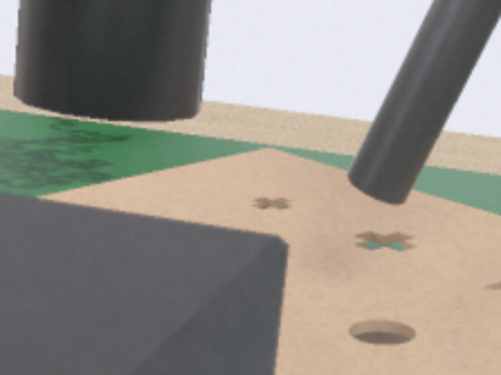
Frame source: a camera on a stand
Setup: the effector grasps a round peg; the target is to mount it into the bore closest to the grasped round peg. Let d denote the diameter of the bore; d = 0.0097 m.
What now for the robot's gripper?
Tilt the round peg's tail end 23.4° left, pivoting on its tip. Shift the round peg 2.0 mm right and 7.3 mm closer to the camera. Then push it straight in.
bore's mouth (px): [382, 332]
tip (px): [374, 190]
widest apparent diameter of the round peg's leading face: 59 px
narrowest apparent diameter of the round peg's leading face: 15 px
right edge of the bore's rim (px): [416, 334]
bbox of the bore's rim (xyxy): [348, 319, 416, 345]
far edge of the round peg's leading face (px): [375, 182]
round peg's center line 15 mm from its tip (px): [421, 97]
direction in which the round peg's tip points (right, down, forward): [-0.40, 0.85, 0.34]
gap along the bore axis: 18.8 mm
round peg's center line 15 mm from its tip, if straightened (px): [379, 87]
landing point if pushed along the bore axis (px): [369, 313]
